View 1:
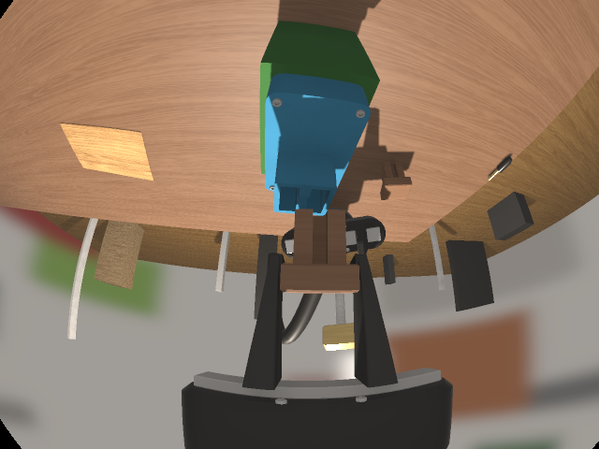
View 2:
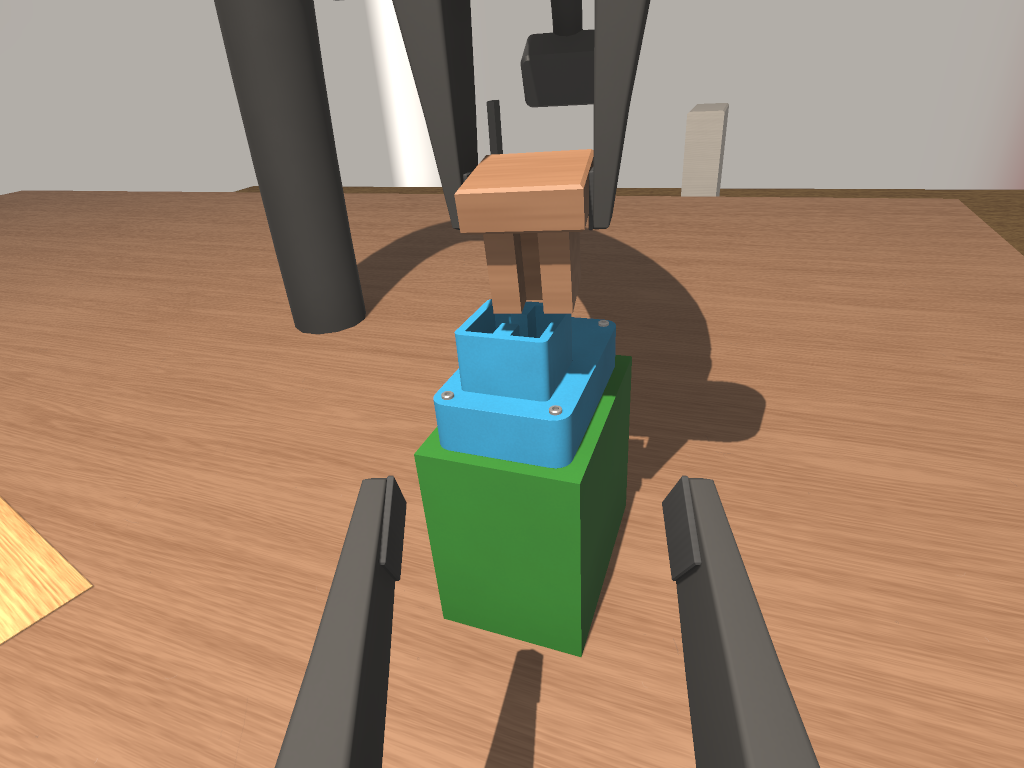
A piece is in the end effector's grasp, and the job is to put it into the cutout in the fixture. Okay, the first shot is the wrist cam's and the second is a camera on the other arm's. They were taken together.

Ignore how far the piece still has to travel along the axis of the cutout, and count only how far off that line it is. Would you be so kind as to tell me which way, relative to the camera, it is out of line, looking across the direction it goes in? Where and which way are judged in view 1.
Away from the camera
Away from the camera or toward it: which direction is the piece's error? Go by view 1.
Away from the camera.
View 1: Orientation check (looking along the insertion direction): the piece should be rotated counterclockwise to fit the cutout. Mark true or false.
False
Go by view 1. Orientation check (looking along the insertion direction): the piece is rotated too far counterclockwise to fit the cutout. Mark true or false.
True
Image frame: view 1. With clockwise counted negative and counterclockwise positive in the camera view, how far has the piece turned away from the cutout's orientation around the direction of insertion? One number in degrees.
+8.4°
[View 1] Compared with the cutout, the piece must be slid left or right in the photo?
Left
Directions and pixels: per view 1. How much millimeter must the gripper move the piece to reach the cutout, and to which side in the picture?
9 mm to the left
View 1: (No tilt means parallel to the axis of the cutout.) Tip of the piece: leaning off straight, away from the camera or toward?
Toward
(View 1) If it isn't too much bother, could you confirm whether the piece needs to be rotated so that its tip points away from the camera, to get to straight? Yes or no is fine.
Yes
